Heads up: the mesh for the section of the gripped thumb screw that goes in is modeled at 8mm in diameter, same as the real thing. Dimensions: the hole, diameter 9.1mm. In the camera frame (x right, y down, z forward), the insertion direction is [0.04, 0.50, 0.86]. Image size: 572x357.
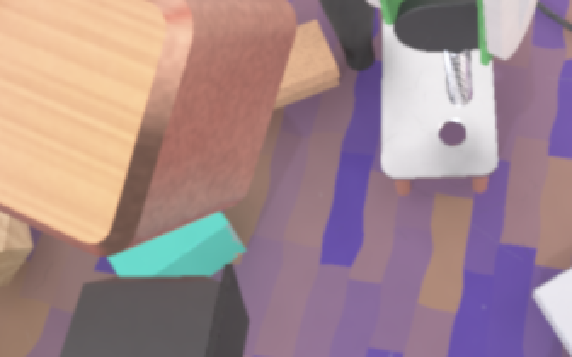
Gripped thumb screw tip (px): [460, 95]
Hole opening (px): [452, 132]
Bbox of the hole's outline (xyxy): [438, 119, 466, 144]
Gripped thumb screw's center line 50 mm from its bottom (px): [452, 2]
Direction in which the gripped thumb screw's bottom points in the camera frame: [0.06, 0.50, 0.86]
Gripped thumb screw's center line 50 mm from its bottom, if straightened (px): [458, 2]
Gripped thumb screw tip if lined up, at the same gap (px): [451, 110]
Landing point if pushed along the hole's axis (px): [461, 117]
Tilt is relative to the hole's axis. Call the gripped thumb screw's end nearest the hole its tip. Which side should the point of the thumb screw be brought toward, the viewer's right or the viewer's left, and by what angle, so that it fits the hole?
The viewer's left, 2°
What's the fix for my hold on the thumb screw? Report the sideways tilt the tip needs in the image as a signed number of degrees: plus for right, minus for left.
-2°
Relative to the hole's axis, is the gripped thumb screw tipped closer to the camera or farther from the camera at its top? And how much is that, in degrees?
0°
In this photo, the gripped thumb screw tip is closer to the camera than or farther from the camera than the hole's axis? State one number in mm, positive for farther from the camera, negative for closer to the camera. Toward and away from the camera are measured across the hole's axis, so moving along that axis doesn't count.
+5.1
